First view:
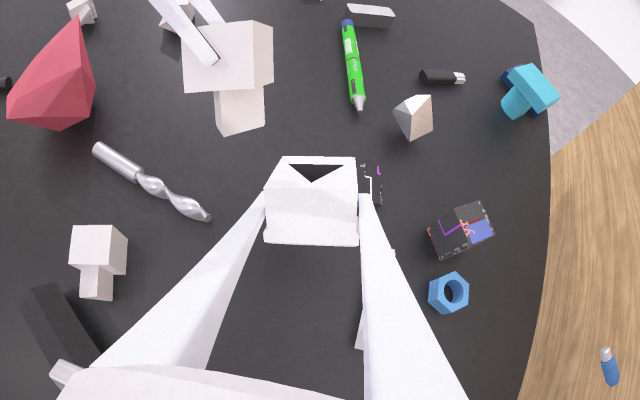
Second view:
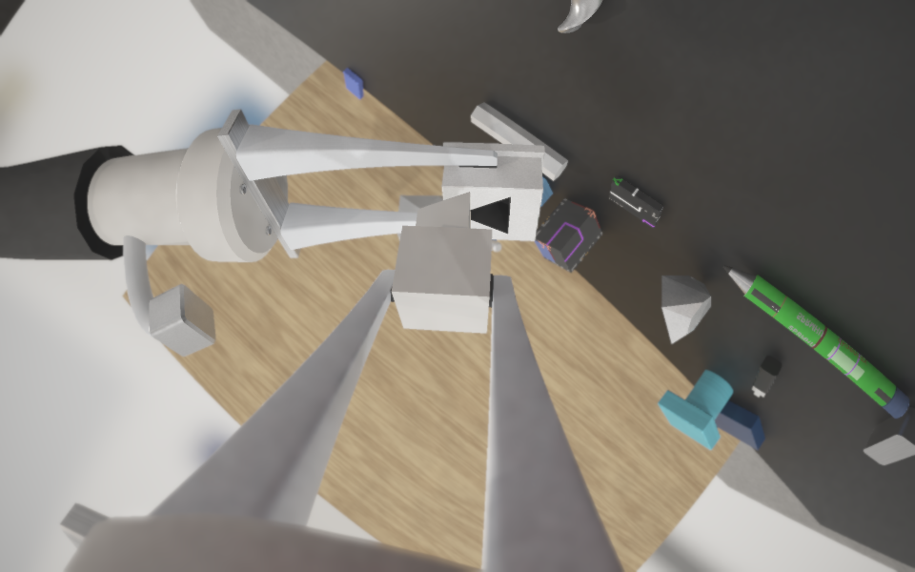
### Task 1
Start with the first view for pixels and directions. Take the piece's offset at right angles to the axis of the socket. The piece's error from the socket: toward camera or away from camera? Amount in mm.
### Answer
Toward camera, 6.8 mm.
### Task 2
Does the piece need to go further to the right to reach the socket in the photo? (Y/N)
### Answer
Y
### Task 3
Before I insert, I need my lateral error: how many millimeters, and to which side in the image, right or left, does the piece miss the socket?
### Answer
33.6 mm, left
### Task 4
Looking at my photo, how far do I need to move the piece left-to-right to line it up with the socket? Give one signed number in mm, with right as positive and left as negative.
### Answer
+33.6 mm
